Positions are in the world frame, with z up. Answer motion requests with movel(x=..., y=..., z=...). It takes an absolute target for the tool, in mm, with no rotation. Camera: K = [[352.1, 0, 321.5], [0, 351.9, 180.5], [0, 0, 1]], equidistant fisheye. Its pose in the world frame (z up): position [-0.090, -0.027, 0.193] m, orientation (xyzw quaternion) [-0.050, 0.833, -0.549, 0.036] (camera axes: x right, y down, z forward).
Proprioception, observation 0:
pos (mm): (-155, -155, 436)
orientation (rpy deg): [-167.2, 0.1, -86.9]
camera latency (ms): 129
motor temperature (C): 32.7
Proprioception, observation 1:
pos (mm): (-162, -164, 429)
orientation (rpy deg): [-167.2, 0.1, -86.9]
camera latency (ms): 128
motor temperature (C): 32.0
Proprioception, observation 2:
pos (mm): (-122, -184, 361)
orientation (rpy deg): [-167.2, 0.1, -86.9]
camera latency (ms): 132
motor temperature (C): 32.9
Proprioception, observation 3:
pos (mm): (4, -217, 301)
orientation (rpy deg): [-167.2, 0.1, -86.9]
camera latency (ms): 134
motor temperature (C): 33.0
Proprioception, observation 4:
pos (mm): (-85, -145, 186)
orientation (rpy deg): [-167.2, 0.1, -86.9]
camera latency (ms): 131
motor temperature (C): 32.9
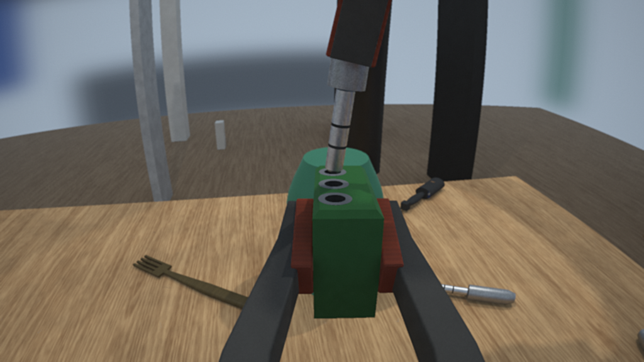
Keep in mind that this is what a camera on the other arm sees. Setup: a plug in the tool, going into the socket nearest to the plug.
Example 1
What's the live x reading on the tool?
-85

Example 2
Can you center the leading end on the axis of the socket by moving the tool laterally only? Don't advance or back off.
movel(x=-85, y=-147, z=186)

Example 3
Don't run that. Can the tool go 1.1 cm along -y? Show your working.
Now at (-85, -145, 186)
Move by (0, -11, 0)
x: -85 + 0 = -85
y: -145 - 11 = -156
z: 186 + 0 = 186
Answer: movel(x=-85, y=-156, z=186)
